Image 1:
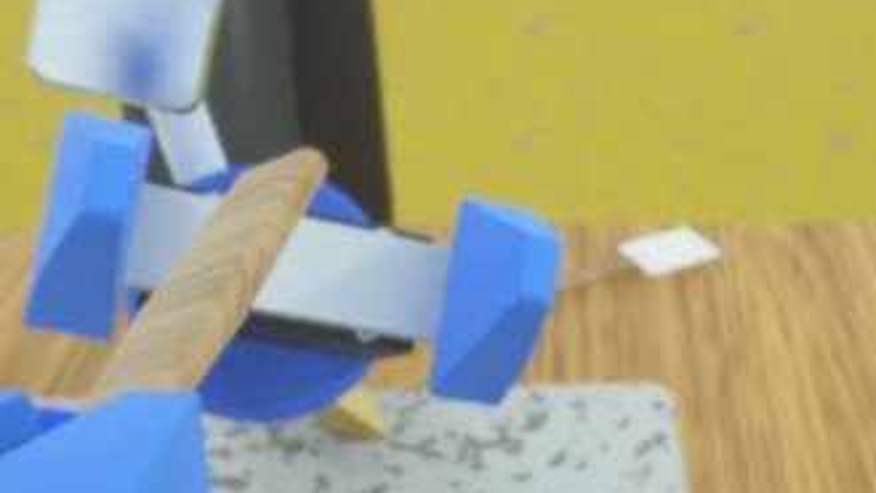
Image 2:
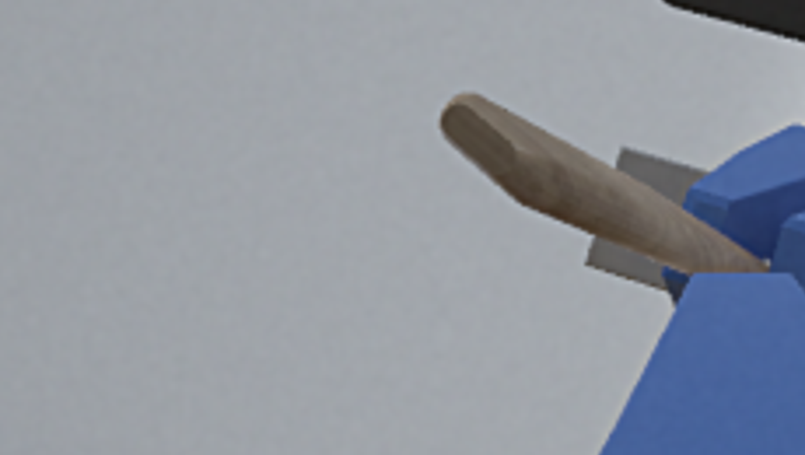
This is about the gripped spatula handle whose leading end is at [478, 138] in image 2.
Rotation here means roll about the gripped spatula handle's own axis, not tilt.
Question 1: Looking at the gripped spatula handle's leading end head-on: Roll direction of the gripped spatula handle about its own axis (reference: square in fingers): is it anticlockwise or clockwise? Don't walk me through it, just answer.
Clockwise
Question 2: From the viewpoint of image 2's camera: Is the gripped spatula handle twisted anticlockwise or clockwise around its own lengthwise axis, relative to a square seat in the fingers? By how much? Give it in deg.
Clockwise, 22 degrees
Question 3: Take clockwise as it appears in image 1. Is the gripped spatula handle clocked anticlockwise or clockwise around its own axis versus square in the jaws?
Anticlockwise
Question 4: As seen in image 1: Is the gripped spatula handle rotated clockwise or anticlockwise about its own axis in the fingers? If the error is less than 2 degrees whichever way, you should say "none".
Anticlockwise
